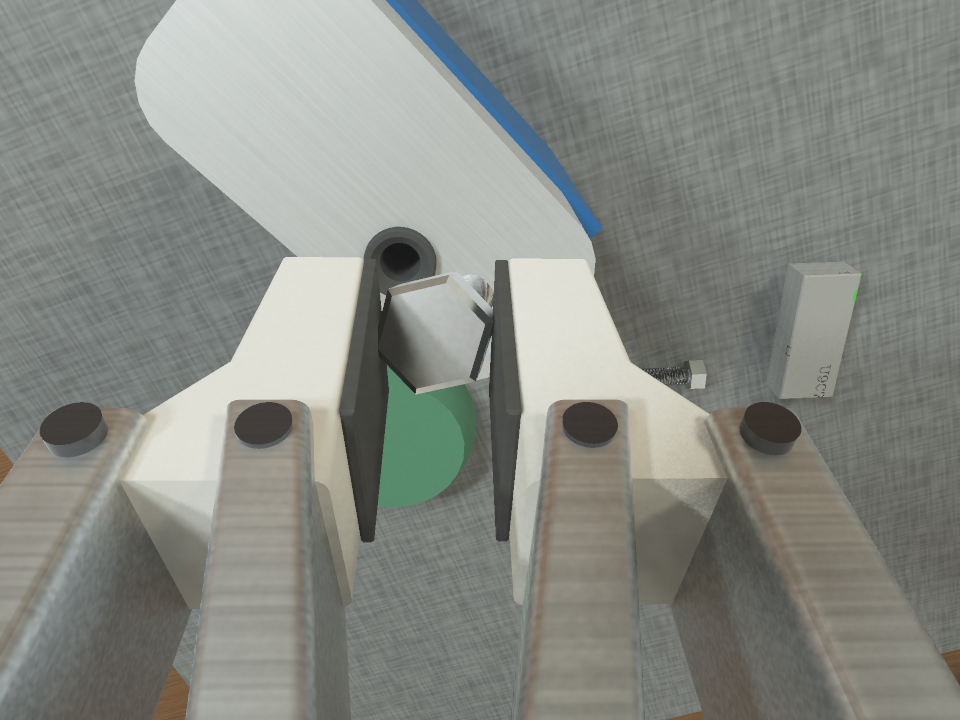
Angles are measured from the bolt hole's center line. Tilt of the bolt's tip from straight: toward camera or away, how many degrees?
Away, 15°
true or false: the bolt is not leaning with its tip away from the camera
false
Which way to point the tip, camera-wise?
Toward the camera.
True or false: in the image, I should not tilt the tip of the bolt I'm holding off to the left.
False
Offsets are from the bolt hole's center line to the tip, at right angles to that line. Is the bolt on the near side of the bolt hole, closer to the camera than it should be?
Yes
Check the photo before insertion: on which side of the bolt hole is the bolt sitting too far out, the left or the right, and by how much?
The right, 13.8 mm
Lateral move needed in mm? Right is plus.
-13.8 mm
